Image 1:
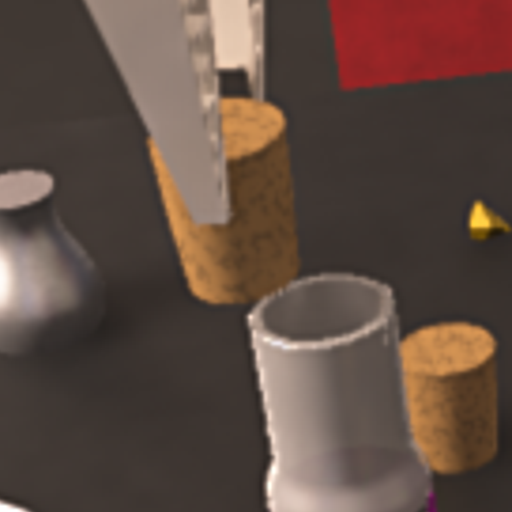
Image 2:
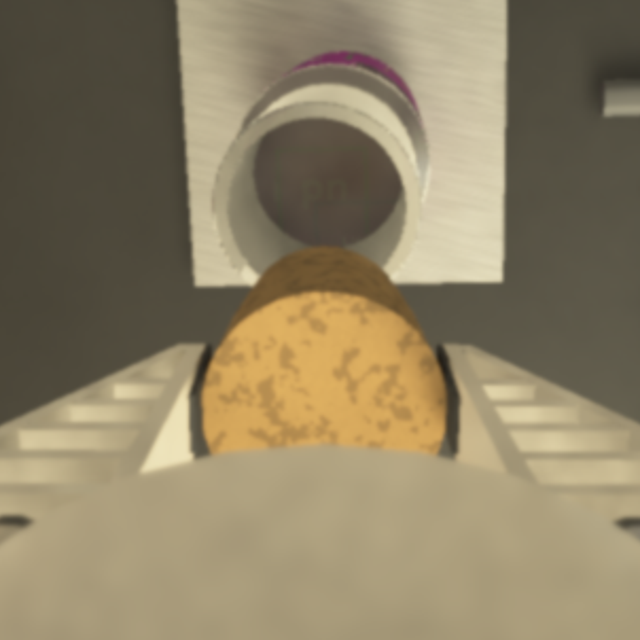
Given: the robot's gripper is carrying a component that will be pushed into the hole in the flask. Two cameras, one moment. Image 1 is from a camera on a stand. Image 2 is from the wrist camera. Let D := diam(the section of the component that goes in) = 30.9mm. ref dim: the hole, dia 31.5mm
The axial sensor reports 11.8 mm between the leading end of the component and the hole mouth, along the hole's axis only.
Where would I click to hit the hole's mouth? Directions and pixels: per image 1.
[322, 309]
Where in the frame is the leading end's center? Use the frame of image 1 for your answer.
[244, 274]
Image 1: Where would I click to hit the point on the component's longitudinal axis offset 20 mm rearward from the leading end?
[230, 204]
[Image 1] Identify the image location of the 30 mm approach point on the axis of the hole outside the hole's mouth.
[305, 202]
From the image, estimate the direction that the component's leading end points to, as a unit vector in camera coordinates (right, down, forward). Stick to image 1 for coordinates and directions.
[0.11, 0.82, 0.57]
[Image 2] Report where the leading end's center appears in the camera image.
[324, 326]
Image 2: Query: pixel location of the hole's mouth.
[316, 208]
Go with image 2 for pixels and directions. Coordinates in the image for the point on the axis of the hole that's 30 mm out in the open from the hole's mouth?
[304, 244]
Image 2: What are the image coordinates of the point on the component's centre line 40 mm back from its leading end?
[324, 410]
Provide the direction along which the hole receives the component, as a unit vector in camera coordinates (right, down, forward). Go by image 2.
[0.05, -0.27, 0.96]
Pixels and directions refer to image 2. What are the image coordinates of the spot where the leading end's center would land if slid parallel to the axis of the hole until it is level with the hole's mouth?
[328, 307]
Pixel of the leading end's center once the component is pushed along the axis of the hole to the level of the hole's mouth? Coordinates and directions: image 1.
[251, 315]
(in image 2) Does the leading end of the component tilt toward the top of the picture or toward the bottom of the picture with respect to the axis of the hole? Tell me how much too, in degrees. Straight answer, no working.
down, 0.1 degrees
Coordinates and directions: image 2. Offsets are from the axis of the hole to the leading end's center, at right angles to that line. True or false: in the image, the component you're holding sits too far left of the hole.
False
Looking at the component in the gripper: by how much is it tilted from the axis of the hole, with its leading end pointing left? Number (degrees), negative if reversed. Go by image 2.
3.0
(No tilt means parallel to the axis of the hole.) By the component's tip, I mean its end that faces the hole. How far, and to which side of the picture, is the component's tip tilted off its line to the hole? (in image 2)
3.0° to the left
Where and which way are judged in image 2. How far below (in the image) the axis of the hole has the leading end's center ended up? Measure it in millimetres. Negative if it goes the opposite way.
18
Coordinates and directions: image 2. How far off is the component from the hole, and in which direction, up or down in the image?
18 mm down
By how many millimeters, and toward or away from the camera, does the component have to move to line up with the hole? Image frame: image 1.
3 mm toward the camera.
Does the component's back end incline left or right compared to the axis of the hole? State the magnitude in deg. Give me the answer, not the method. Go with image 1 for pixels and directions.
left, 0.8 degrees
